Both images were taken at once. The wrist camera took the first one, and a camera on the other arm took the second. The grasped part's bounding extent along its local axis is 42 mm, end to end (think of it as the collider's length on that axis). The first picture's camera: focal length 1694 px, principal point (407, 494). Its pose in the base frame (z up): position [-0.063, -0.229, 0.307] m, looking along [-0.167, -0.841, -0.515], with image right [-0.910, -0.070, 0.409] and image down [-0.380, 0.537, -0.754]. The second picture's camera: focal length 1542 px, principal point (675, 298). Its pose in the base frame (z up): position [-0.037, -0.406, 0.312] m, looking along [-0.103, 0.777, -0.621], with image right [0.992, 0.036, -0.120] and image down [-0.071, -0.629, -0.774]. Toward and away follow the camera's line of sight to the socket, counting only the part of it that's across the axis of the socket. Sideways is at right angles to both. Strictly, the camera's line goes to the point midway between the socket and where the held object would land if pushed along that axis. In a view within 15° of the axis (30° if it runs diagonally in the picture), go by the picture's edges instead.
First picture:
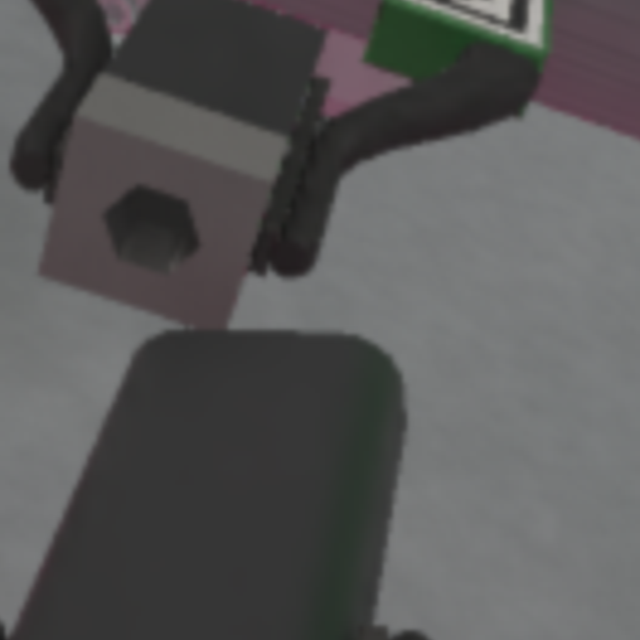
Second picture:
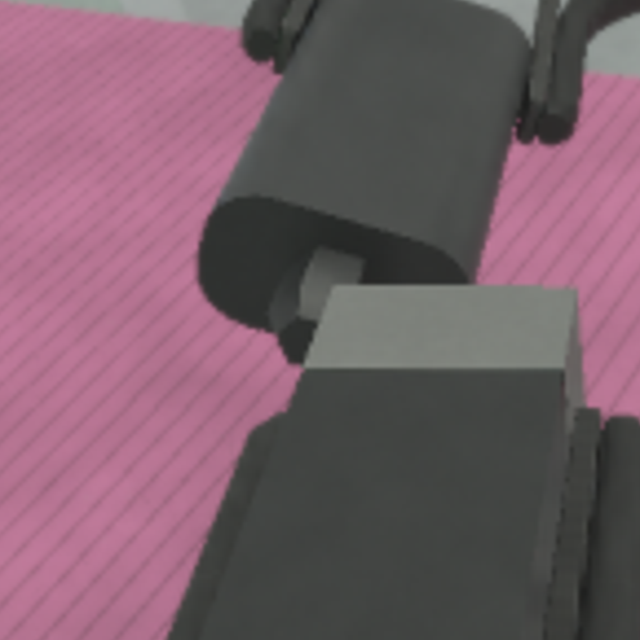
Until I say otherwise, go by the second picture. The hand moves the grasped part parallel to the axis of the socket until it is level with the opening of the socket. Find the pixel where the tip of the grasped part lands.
(288, 405)
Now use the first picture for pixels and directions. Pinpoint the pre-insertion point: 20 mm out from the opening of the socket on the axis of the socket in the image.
(82, 376)
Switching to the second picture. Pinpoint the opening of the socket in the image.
(466, 373)
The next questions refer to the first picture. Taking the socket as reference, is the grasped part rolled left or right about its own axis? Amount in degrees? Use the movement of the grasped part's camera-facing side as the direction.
Left, 20 deg
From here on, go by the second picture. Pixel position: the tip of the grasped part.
(311, 345)
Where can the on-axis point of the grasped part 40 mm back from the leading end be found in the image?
(419, 59)
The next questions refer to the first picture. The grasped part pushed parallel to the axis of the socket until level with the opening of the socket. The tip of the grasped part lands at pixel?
(294, 312)
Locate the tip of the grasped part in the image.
(281, 354)
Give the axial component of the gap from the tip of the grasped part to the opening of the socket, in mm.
6.0 mm
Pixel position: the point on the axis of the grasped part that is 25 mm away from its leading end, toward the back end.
(216, 575)
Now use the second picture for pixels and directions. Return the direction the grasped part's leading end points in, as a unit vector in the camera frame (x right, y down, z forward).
[-0.04, 0.59, -0.81]
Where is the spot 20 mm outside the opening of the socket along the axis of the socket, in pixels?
(509, 196)
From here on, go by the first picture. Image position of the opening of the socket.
(152, 230)
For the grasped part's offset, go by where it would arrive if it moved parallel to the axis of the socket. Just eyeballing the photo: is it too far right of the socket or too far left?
It's too far right.
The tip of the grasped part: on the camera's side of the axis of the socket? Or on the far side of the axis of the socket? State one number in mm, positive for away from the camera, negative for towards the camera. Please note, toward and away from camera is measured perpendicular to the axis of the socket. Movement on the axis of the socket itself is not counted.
2.0
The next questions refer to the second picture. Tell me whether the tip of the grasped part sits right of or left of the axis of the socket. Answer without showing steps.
Left
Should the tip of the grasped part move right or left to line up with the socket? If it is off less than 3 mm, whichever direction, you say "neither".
Right
